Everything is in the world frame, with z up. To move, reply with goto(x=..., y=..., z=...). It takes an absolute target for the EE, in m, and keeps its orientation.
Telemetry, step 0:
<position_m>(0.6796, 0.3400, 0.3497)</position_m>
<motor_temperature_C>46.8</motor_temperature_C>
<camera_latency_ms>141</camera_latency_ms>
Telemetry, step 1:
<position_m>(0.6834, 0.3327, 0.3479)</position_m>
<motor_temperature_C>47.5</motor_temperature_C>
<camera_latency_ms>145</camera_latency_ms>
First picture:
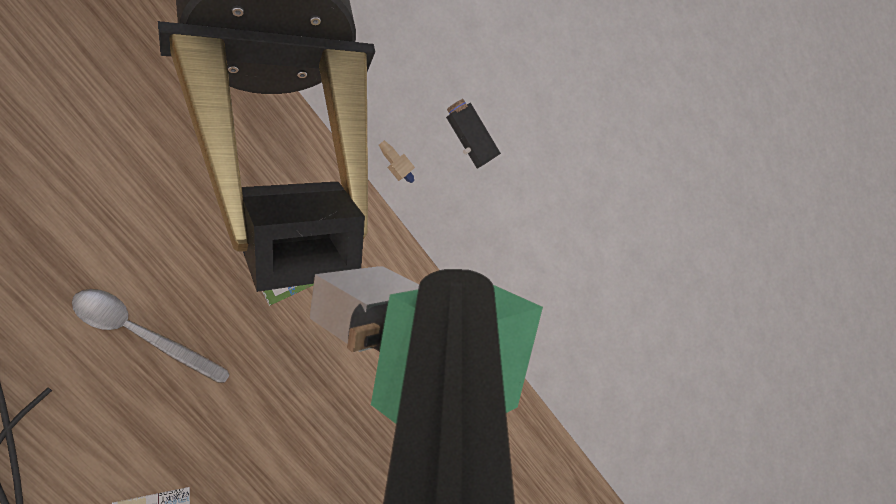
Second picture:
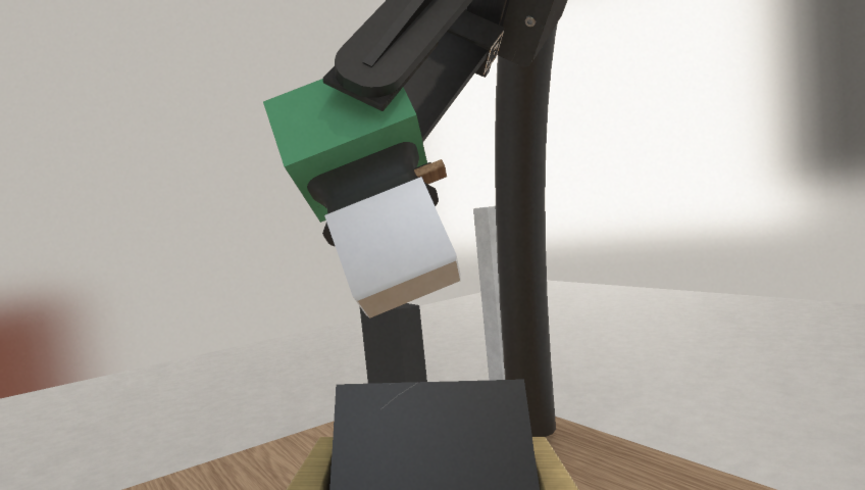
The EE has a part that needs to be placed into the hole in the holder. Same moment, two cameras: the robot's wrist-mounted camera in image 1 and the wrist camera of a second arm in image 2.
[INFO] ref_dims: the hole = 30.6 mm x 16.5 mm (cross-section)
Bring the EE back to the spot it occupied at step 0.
goto(x=0.6796, y=0.3400, z=0.3497)

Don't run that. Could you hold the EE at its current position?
goto(x=0.6834, y=0.3327, z=0.3479)
